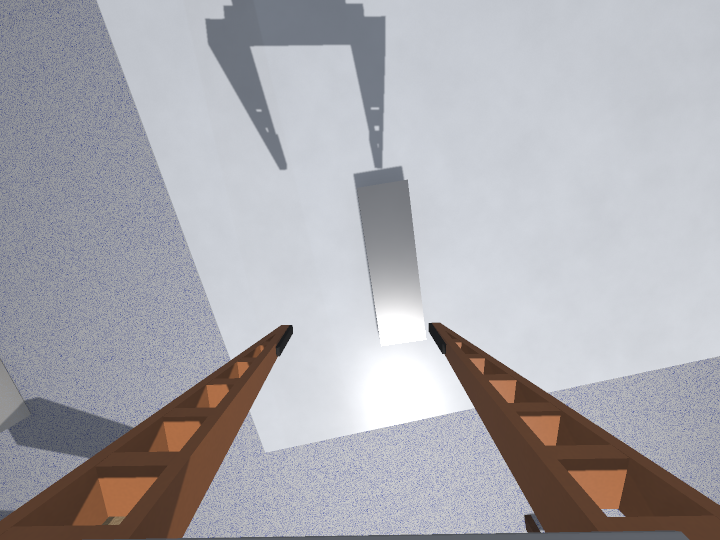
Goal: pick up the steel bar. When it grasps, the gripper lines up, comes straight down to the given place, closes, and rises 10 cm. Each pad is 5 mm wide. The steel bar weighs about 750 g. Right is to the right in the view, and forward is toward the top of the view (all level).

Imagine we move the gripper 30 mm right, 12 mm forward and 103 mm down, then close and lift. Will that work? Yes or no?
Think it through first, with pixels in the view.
Open fingertips: (352, 269) and (432, 268)
Their height above the table: 10 mm
Way in: clear.
The fingers overlap it by 5 mm from their tips.
Width at the pads: 44 mm
Once gripped, the pads press on it about 10° from head-on.
Weight: about 750 g
Center of mass: (392, 266), 2 mm horizontally from the middle of where it's gripped
The pads can hold that.
Answer: Yes

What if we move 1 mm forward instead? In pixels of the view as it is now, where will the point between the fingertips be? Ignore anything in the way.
(361, 326)

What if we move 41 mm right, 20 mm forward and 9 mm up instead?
(443, 296)

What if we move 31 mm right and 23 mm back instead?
(416, 365)

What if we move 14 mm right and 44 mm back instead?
(385, 399)
